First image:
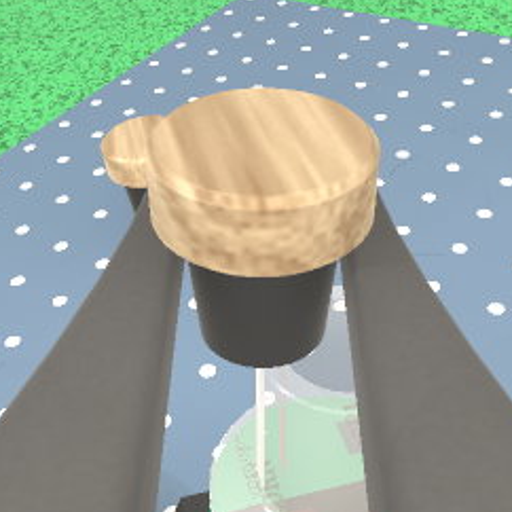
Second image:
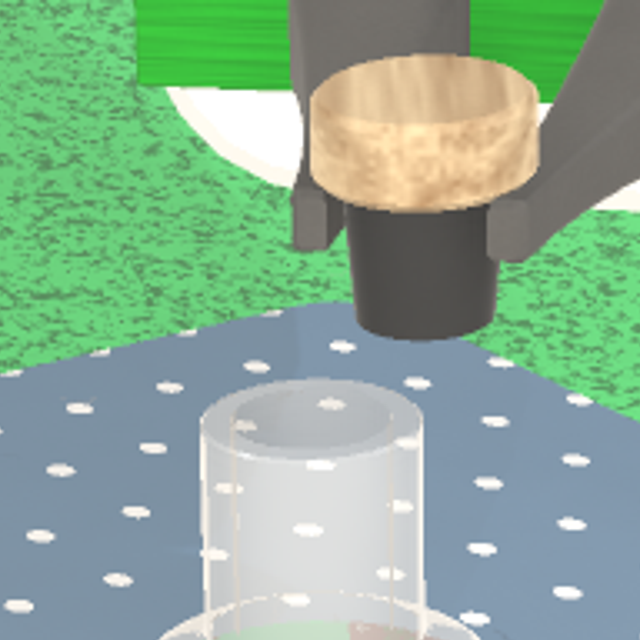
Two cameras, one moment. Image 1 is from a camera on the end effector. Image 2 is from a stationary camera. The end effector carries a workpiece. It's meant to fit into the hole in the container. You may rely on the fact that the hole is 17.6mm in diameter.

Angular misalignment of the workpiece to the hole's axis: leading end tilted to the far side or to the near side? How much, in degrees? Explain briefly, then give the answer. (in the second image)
If it were straight, the workpiece would be seen about 69° from end-on
It's seen about 68° from end-on
Its tail end leans 69 - 68 = 1° to the near side, so its leading end points to the far side
=> far side, 1 degree
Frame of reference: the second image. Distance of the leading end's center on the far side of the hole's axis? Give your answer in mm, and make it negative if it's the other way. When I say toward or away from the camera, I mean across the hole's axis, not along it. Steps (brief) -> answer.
The second image: leading end at x=425, y=314, hole at x=310, y=418
The first image: leading end at x=262, y=322, hole at x=346, y=342
Let g be the gap along the axis, d the offset away from the second image's camera, and s the offset to the right in the second image
s ≈ 12.5 mm
In the second image it looks 10.8 mm out along the axis: 0.93 g + 0.37 d = 10.8
In the first image it looks 1.4 mm out along the axis: 0.71 g - 0.65 d - 0.27 s = 1.4
Solving: g = 10.1 mm, d = 3.7 mm
=> 3.7
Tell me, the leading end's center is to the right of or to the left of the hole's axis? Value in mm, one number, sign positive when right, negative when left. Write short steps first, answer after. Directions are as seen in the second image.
Leading end at x=425, y=314, hole at x=310, y=418
Gap along the axis ≈ 10.2 mm
Pushed straight in, it lands at x=425, y=402
Its miss has a component of 115.4 px right
Scale that way ≈ 9.22 px/mm
Offset = 115.4 / 9.22 = 12.5 mm
=> 12.5
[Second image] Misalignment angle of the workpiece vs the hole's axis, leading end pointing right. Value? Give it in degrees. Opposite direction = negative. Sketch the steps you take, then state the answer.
Leading end at x=425, y=314
20 mm back along its center line: x=423, y=139
If it were straight, that would be at x=423, y=137
The difference has a component of 0.2 px left
At about 9.47 px/mm, that's 0.2 / 9.47 = 0.0 mm
Its tail end leans asin(0.0 / 20) = 0° that way
=> 0
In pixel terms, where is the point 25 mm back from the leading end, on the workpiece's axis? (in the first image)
x=262, y=140
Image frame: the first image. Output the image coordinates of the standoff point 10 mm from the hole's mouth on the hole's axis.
x=351, y=286
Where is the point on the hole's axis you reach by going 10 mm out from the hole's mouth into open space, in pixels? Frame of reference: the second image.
x=309, y=332
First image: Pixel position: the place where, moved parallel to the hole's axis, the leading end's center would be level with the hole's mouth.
x=262, y=380
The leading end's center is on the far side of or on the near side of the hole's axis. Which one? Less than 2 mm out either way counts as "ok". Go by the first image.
near side
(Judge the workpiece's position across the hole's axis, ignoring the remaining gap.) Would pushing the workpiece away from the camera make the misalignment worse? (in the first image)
No
